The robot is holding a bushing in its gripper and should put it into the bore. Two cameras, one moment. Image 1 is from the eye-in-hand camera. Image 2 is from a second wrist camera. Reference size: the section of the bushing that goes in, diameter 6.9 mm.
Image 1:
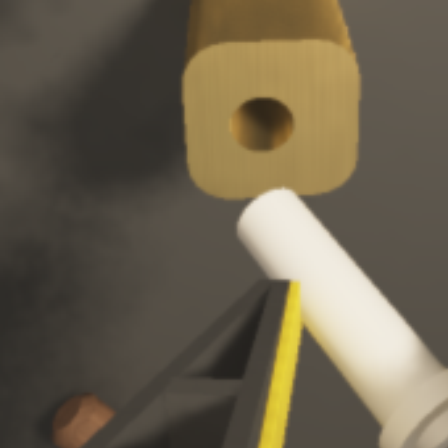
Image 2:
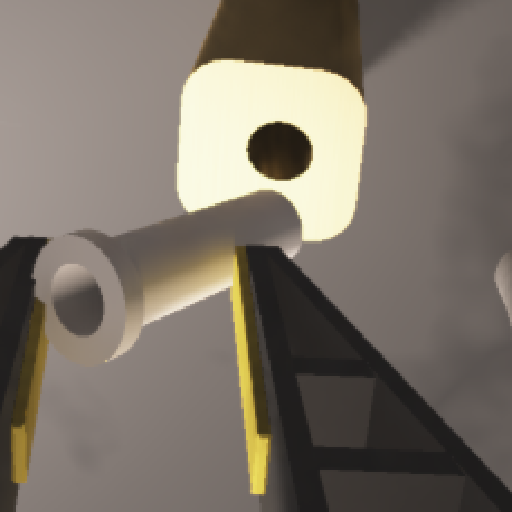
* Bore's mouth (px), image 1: (262,124)
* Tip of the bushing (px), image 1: (267,216)
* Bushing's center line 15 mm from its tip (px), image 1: (356,326)
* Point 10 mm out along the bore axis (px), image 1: (265,172)
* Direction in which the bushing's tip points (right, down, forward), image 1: [-0.59, -0.52, 0.62]
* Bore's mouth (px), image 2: (279,151)
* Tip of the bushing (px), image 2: (270,225)
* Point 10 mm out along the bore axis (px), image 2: (273,195)
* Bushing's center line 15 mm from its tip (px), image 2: (173,262)
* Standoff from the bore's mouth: 1.69 cm
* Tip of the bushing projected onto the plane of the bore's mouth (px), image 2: (281,146)
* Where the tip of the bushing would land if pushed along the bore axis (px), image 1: (261,129)
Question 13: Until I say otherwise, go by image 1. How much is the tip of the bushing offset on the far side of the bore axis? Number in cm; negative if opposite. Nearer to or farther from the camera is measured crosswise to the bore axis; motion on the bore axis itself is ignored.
0.06
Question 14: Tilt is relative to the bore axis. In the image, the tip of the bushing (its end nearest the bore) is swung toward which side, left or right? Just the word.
left
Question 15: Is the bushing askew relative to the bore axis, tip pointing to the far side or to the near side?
Near side
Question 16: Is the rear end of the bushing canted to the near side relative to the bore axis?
No
